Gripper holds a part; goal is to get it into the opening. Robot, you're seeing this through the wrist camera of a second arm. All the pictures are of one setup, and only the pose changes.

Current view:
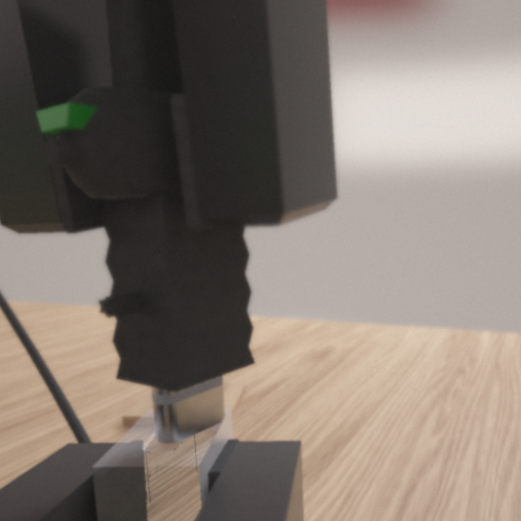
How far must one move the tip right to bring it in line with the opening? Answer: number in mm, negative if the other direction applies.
-3.5
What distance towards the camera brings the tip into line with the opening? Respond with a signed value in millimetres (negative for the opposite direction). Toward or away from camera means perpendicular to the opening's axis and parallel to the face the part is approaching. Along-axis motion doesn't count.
-3.6
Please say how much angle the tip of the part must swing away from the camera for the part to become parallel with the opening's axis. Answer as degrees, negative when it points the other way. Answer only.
0
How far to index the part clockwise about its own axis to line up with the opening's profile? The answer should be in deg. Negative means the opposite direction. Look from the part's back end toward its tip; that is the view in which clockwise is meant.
-32

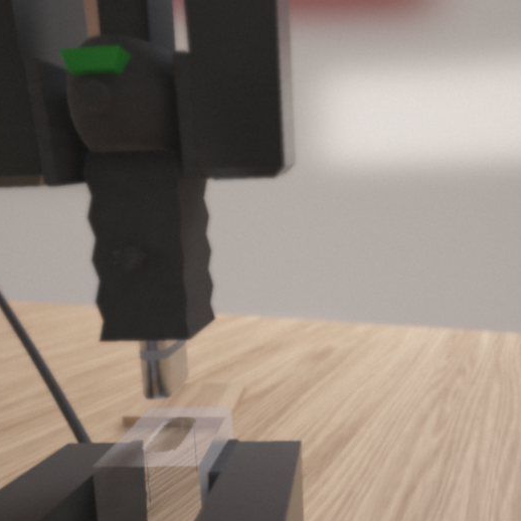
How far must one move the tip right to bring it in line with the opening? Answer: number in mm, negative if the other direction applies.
0.0
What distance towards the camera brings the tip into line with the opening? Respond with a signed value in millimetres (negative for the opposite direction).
0.0
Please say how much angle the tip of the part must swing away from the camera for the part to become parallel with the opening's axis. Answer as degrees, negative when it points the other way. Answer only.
0
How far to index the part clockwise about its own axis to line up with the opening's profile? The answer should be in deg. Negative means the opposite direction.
0

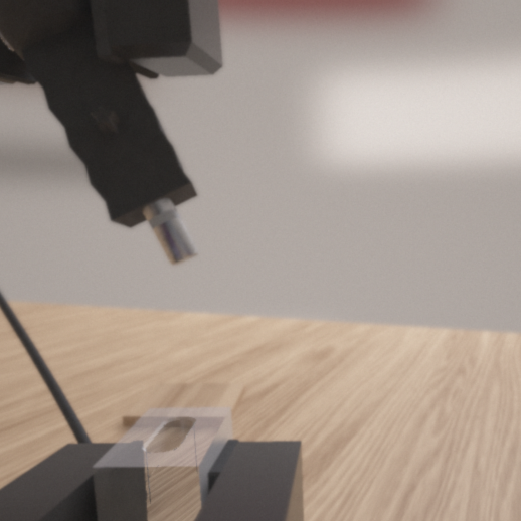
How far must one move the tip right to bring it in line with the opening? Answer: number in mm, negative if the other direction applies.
-4.7
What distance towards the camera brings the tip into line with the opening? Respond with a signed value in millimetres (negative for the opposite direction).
4.9
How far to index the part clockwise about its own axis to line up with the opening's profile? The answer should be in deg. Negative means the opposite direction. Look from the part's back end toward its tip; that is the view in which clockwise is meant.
12
